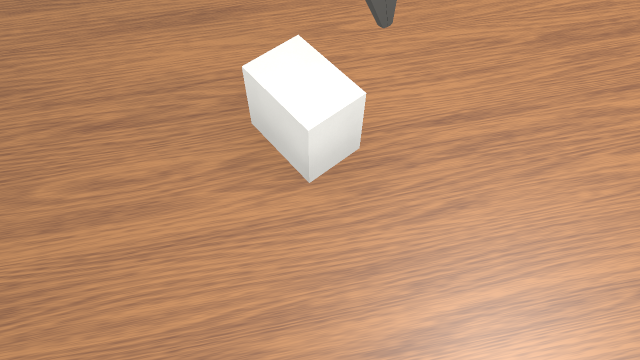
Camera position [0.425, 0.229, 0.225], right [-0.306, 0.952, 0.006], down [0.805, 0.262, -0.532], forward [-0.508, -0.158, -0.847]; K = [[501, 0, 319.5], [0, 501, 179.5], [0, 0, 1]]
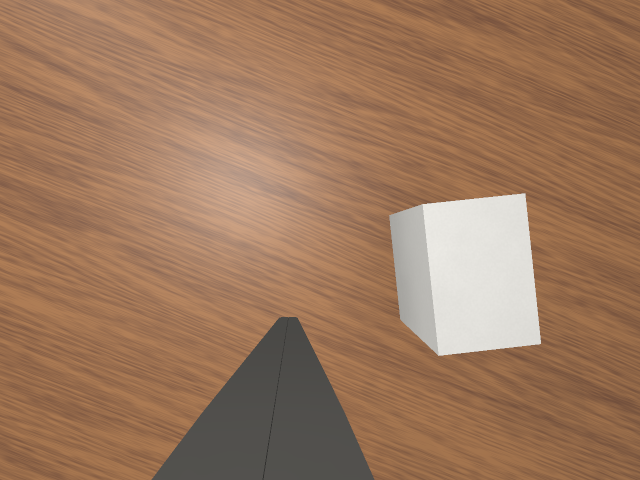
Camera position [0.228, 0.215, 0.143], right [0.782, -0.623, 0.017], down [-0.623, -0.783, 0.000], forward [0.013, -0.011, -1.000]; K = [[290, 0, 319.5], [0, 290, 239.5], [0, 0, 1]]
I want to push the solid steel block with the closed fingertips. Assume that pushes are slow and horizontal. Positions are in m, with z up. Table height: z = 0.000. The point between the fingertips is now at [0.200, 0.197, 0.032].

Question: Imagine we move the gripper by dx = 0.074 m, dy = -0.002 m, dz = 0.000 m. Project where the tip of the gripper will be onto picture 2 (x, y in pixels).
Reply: [441, 205]

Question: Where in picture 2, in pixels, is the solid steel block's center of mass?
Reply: [451, 268]

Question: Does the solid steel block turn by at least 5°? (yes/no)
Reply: yes

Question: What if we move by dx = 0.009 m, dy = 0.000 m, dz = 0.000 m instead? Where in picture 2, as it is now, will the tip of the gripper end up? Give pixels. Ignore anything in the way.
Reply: [307, 305]

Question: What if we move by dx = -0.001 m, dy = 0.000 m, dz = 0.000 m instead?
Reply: [286, 322]
